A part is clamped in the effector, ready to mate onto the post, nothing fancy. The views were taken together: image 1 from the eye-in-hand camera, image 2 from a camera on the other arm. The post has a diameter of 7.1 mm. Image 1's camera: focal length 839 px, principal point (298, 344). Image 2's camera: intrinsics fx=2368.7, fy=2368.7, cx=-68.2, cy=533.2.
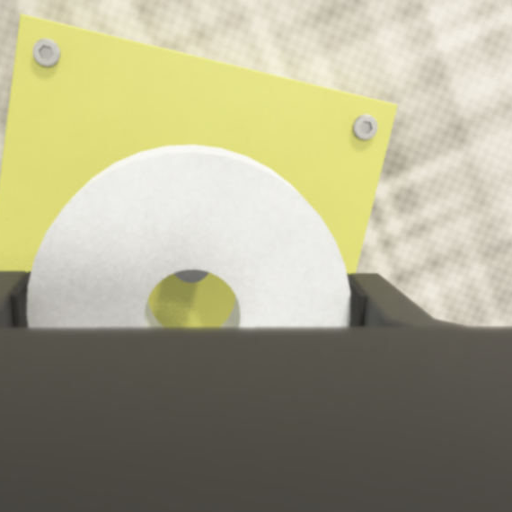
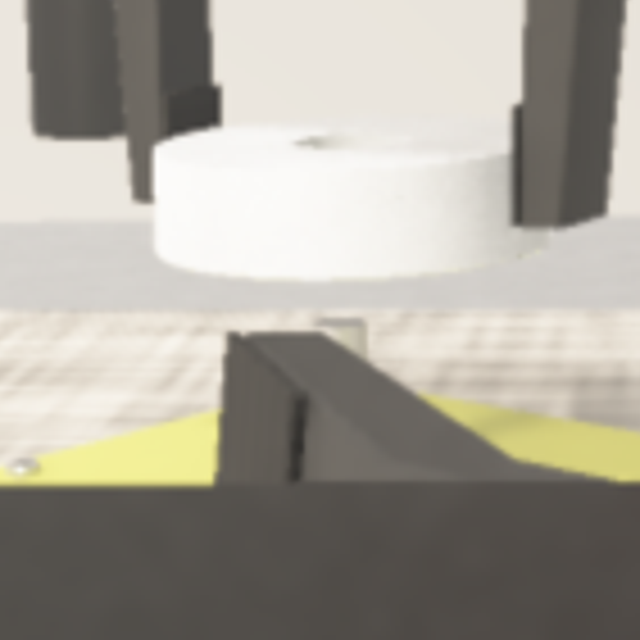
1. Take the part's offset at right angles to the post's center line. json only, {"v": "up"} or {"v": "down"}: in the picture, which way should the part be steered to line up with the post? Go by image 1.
{"v": "up"}
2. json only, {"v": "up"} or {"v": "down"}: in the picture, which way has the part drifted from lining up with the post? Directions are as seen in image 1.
{"v": "down"}
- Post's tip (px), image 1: (191, 263)
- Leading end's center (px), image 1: (191, 294)
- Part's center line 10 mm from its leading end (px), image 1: (192, 310)
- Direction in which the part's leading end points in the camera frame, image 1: [-0.13, -0.30, 0.94]
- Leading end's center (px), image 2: (352, 243)
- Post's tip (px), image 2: (339, 322)
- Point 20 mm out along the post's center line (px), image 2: (337, 164)
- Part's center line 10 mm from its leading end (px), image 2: (351, 164)
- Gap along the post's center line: 9.6 mm
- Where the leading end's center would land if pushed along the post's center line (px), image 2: (352, 317)
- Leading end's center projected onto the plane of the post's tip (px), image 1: (191, 281)
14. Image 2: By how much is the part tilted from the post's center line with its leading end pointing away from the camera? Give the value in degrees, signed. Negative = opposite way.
0
